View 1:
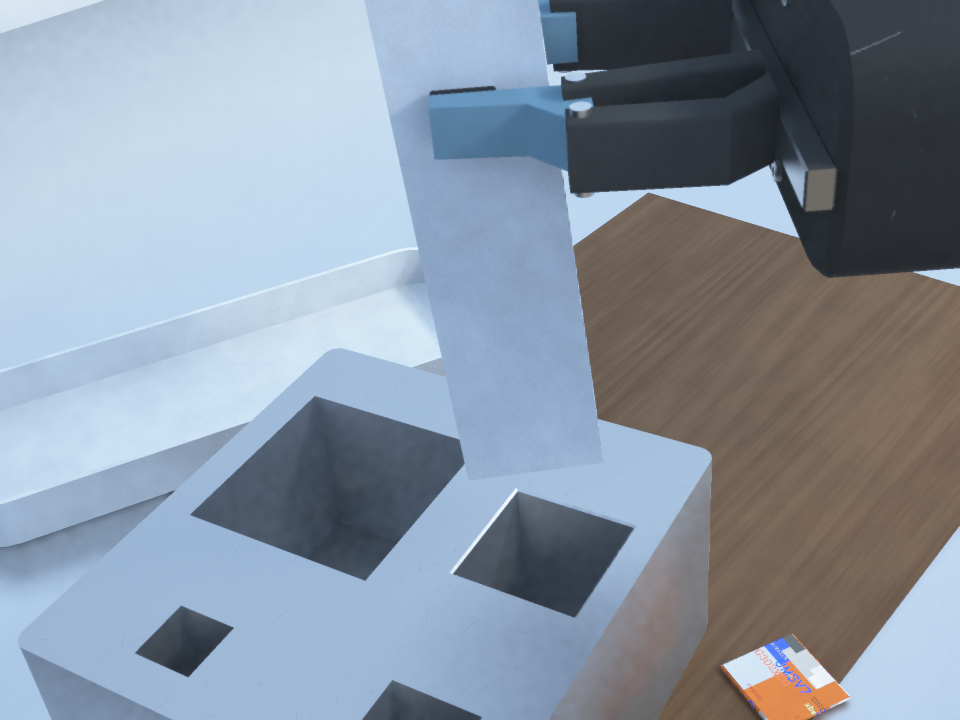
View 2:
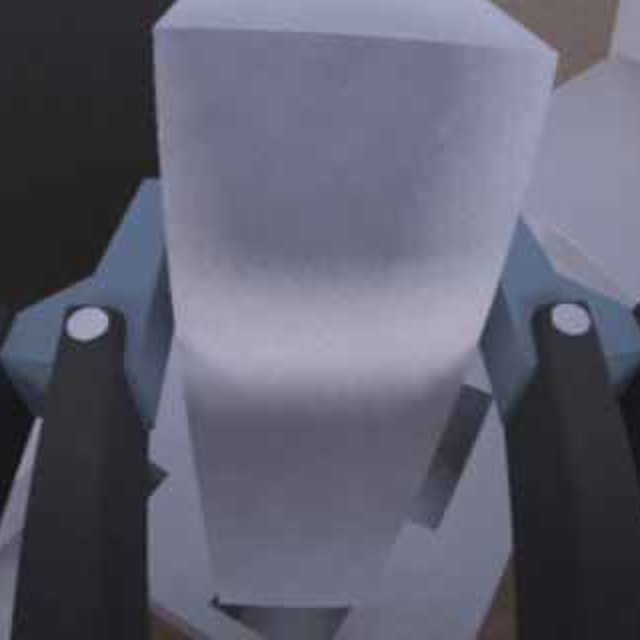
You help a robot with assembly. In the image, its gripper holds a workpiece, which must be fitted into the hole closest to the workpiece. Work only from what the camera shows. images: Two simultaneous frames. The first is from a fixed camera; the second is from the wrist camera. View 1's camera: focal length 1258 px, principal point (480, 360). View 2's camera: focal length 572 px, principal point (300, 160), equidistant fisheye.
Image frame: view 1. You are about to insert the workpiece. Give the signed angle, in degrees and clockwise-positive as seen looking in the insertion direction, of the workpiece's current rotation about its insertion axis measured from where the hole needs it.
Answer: -30°
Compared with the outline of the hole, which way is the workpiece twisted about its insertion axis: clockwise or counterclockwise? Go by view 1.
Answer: It's twisted counterclockwise.
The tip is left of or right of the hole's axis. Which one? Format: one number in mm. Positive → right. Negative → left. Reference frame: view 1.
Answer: -0.5
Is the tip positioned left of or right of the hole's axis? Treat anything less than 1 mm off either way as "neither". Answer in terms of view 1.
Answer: neither
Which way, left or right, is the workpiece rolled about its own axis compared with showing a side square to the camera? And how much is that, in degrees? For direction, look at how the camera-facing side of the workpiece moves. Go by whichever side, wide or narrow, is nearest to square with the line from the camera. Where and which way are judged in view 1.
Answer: left, 4 degrees
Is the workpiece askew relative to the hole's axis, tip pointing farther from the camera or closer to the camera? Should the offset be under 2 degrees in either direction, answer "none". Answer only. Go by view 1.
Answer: closer
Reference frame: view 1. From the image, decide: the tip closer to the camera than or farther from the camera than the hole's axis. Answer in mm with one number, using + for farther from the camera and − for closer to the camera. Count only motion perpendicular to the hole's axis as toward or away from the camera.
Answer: +0.4
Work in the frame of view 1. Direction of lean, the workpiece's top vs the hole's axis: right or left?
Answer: left
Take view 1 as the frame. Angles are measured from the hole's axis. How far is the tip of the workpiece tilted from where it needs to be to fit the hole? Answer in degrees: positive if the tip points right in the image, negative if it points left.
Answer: +5°
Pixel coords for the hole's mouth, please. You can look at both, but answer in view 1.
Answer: (544, 548)
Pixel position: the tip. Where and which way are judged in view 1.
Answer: (533, 431)
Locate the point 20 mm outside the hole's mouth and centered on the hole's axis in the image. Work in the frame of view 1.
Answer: (540, 498)
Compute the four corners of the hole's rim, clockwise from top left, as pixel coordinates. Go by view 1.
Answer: (517, 489), (633, 526), (574, 615), (452, 572)
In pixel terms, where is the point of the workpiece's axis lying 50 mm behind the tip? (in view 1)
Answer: (505, 274)
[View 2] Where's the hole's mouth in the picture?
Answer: (292, 587)
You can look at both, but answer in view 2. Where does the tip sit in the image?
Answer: (292, 546)
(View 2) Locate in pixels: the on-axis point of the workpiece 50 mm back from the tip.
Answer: (303, 452)
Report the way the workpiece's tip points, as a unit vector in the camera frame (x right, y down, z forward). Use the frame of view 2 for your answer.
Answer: [-0.05, 0.88, 0.47]
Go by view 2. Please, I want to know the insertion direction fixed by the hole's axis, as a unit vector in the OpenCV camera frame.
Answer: [0.00, 0.84, 0.54]
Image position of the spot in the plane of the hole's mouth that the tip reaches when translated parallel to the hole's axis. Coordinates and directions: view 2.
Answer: (293, 585)
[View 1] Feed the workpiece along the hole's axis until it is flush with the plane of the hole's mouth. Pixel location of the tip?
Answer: (542, 548)
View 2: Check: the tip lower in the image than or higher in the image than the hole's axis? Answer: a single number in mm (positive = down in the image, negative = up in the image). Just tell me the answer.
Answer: -0.5
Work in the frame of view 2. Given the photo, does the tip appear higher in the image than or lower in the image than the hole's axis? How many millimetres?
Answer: higher, 0.5 mm
